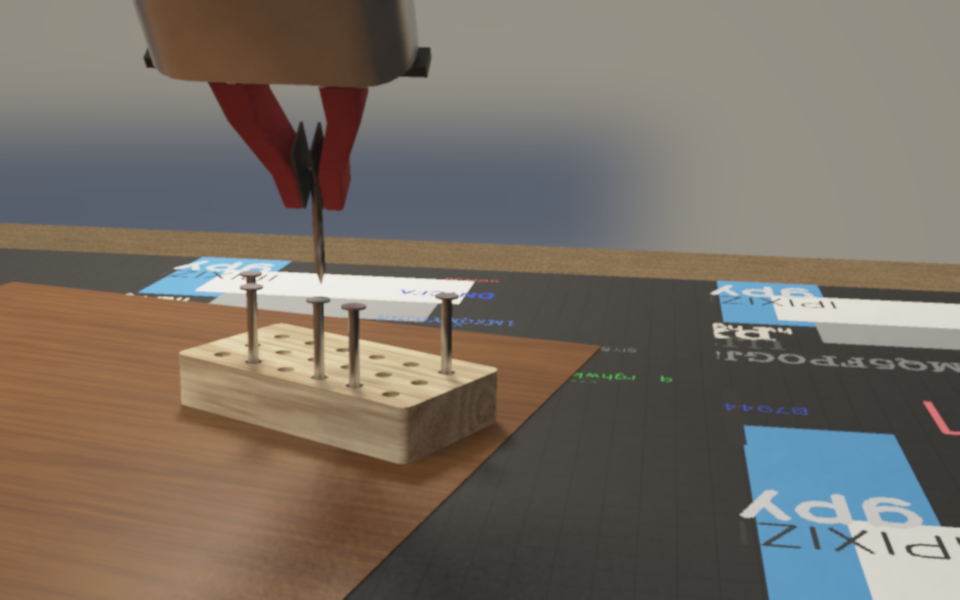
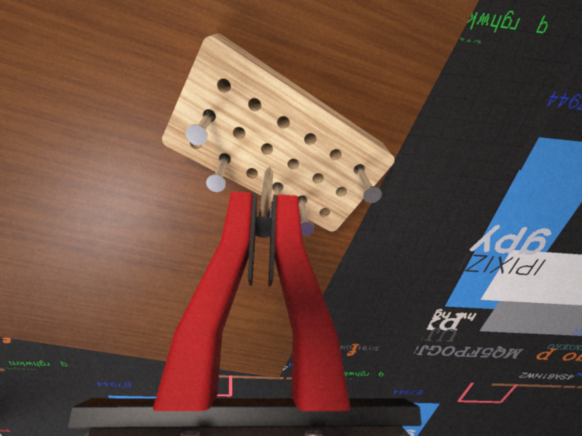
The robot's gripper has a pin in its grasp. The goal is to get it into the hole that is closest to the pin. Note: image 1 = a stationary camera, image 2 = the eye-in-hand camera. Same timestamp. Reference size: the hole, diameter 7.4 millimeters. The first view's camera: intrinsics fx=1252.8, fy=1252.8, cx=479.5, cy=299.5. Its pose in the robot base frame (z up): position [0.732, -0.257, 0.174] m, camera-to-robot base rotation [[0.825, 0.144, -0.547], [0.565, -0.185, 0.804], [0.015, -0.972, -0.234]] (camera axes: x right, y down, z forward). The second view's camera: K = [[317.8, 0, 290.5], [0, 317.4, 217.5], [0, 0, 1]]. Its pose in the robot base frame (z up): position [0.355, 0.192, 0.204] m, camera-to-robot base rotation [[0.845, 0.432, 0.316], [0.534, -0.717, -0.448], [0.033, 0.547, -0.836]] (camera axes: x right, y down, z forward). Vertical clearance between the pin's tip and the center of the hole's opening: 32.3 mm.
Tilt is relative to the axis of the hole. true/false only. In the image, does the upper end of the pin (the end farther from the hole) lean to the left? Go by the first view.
true

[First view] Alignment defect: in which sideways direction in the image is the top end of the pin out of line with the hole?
Left

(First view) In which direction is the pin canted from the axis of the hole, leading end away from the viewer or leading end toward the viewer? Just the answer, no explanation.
away

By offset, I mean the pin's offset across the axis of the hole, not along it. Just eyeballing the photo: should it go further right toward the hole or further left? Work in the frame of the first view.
It should go further left.

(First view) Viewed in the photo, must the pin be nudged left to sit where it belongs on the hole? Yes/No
Yes

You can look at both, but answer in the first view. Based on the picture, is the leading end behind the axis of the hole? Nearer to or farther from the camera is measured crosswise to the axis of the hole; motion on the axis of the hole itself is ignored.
yes

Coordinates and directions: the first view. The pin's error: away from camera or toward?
Away from the camera.
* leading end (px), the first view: (321, 284)
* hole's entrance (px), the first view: (315, 359)
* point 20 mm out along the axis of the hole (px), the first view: (314, 314)
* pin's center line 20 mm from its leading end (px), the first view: (318, 238)
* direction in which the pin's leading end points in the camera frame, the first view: [0.01, 0.96, 0.28]
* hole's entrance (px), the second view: (267, 149)
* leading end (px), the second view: (269, 166)
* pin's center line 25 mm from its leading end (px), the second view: (266, 192)
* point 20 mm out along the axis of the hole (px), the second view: (265, 162)
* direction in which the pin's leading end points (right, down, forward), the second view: [-0.01, -0.59, 0.81]
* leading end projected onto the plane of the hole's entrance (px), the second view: (270, 144)
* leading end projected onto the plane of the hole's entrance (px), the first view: (322, 357)
